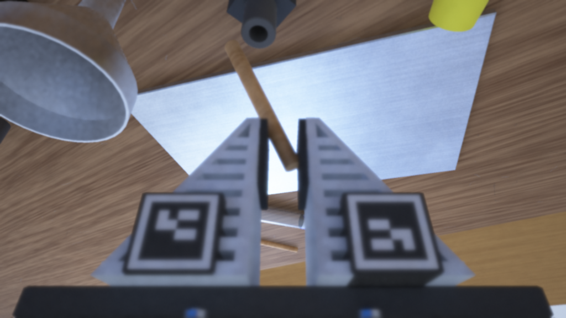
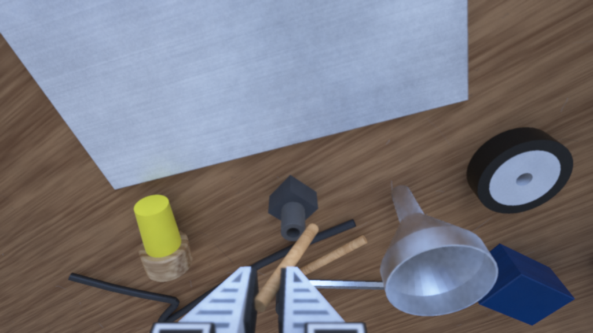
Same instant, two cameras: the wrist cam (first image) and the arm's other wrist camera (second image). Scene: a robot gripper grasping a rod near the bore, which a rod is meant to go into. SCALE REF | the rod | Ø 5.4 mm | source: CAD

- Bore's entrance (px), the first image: x=258, y=34
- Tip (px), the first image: x=231, y=46
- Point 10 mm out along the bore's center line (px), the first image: x=256, y=51
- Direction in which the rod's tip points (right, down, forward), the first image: [-0.41, -0.82, 0.41]
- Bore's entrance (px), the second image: x=293, y=232
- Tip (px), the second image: x=313, y=228
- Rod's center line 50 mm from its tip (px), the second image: x=262, y=300
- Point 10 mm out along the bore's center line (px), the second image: x=293, y=247
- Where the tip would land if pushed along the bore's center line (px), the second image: x=313, y=226
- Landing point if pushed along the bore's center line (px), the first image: x=232, y=43

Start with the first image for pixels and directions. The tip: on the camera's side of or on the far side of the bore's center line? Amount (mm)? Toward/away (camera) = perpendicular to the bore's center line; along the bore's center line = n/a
Far side, 6.1 mm

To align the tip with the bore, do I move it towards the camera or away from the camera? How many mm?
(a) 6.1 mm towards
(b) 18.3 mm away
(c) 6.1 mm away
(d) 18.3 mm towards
a

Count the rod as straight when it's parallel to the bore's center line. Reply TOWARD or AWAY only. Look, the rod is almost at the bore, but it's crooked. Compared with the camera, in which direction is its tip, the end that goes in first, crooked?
TOWARD

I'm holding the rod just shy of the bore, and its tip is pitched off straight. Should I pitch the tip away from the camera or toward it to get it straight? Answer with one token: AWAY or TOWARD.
AWAY

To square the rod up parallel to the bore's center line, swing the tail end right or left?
Left

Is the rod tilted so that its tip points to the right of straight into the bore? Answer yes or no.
no
